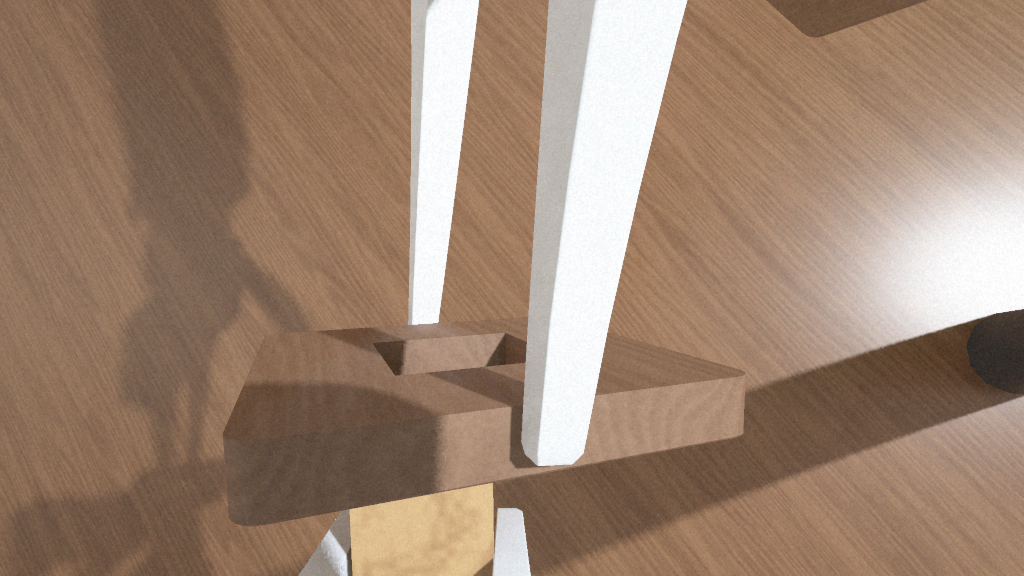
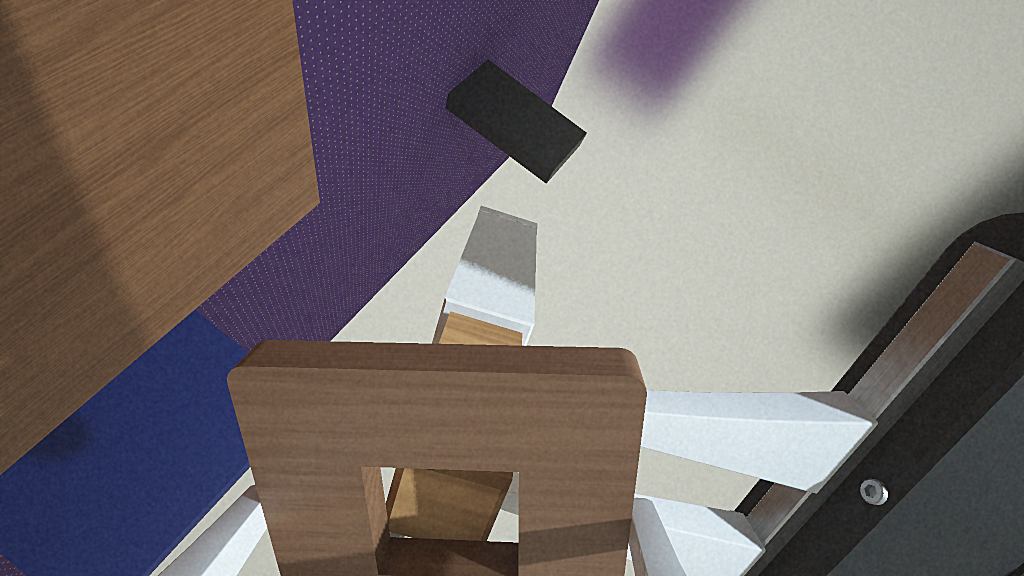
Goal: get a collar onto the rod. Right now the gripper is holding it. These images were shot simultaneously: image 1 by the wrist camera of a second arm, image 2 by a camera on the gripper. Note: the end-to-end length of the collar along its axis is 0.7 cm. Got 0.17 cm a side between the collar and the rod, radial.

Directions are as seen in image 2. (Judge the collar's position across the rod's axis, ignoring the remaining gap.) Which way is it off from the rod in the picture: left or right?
Right

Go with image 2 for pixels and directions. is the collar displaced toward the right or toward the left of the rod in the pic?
toward the right

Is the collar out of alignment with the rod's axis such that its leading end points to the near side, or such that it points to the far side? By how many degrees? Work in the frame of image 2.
0°

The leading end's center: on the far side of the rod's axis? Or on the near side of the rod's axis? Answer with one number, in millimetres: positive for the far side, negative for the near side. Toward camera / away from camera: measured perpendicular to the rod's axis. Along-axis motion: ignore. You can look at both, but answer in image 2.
-5

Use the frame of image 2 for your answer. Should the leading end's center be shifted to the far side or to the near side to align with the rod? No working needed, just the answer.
far side

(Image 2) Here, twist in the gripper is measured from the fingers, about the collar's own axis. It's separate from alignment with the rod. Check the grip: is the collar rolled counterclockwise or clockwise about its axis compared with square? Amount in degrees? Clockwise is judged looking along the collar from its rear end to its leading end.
0°

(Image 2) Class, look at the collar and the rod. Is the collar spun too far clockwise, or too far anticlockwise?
anticlockwise
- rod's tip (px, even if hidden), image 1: x=426, y=400
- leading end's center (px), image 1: x=461, y=399
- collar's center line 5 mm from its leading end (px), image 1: x=460, y=363
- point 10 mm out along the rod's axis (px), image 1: x=424, y=329
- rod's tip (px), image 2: x=441, y=511
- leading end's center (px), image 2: x=451, y=490
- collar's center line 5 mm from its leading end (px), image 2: x=446, y=516
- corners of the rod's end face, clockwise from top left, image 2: x=405, y=463, x=501, y=490, x=474, y=554, x=385, y=530
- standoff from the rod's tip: 0 mm
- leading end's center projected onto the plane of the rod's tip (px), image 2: x=451, y=489
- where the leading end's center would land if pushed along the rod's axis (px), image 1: x=461, y=400

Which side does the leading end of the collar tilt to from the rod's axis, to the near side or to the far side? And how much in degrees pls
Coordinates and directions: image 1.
0°
